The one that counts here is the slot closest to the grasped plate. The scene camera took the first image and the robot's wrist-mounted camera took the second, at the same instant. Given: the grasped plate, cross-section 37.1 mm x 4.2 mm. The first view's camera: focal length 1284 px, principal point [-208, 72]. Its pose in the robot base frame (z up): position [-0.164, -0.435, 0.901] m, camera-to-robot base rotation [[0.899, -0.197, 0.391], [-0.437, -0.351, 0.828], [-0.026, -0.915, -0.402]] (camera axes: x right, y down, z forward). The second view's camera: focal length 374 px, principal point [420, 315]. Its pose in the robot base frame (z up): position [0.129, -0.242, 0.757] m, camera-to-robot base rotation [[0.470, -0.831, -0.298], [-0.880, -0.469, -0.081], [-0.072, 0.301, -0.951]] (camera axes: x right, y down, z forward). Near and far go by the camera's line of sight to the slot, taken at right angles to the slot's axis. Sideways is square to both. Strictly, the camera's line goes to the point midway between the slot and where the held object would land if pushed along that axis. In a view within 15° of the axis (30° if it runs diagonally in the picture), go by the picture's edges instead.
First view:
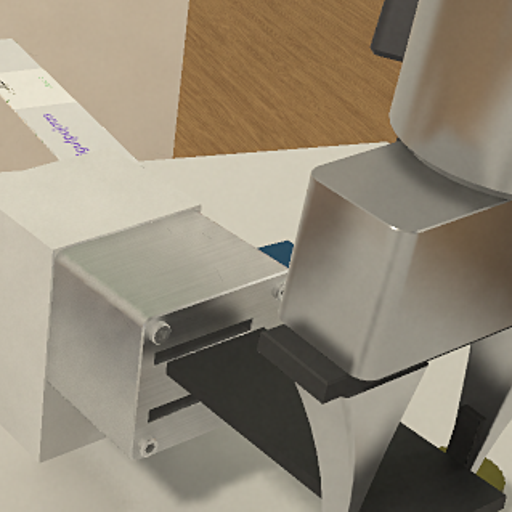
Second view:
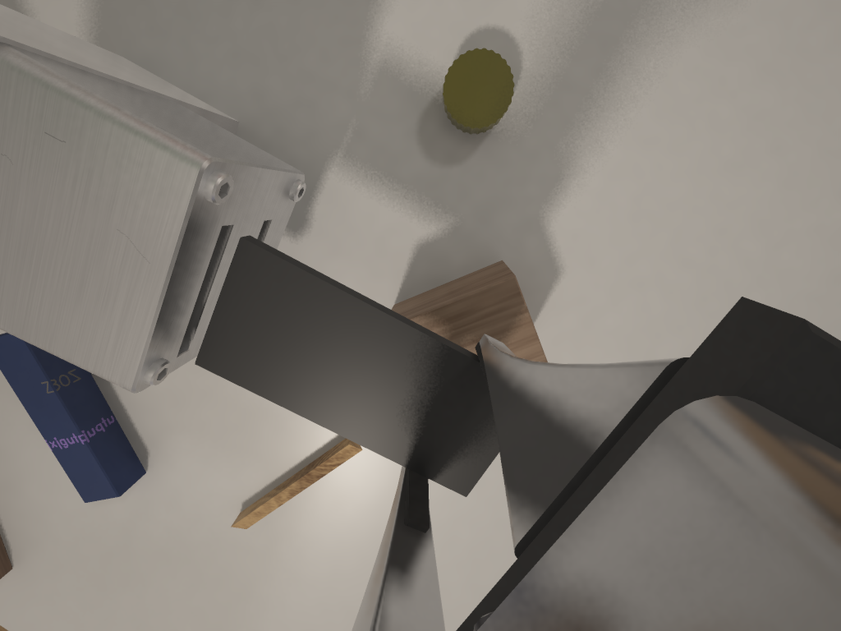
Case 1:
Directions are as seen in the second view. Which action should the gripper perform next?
It's lined up and straight, so guide it straight in.
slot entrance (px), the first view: [204, 341]
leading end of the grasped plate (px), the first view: [214, 349]
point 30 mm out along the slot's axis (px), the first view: [279, 398]
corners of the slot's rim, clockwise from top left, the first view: [155, 353], [252, 318], [251, 331], [154, 366]
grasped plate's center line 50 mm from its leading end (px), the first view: [349, 450]
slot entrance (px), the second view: [204, 293]
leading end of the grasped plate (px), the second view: [220, 301]
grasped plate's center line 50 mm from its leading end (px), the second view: [396, 391]
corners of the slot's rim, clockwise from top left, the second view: [222, 226], [233, 225], [188, 349], [177, 356]
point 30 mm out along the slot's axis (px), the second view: [312, 348]
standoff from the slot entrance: 0.0045 m
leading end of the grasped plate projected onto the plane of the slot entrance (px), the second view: [204, 293]
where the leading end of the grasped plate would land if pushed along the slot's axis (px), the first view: [204, 341]
